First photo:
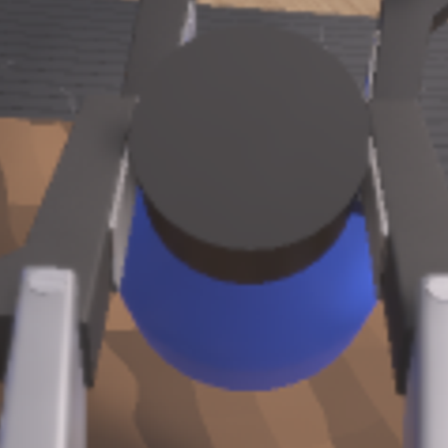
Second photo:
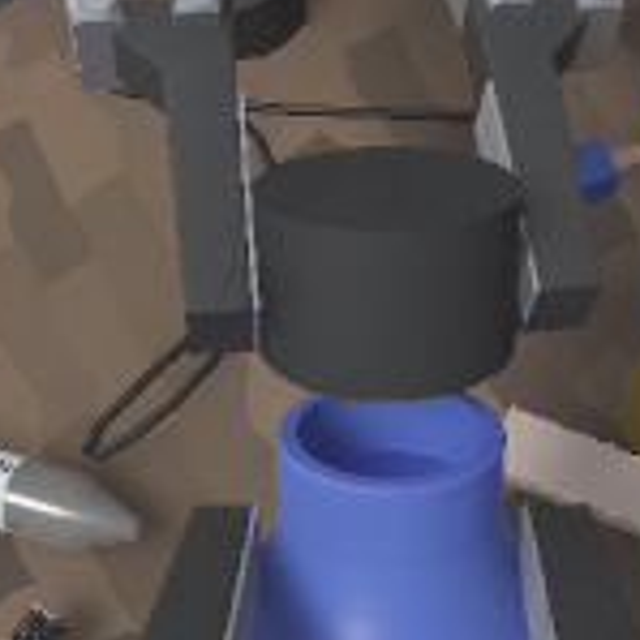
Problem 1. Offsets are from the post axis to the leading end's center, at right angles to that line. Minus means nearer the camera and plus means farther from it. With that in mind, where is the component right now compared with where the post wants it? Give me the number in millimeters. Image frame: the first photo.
-6.3 mm
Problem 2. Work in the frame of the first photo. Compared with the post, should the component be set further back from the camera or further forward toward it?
Further back
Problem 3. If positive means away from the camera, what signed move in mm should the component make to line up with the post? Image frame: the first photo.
+6.3 mm
